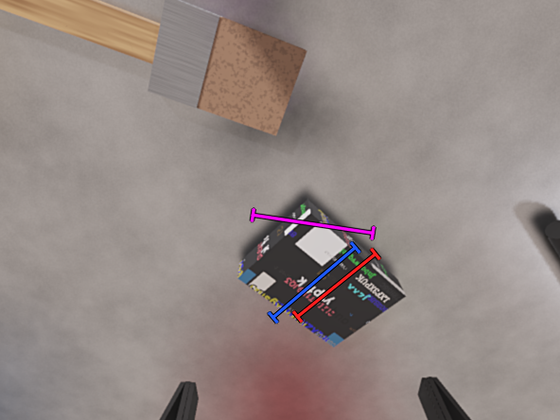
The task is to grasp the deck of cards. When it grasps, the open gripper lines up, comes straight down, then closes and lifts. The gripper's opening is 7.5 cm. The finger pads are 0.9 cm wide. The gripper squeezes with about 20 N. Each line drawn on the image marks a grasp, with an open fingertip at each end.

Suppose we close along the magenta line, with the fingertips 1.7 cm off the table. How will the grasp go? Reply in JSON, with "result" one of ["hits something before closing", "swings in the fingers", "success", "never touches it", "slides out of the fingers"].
{"result": "slides out of the fingers"}
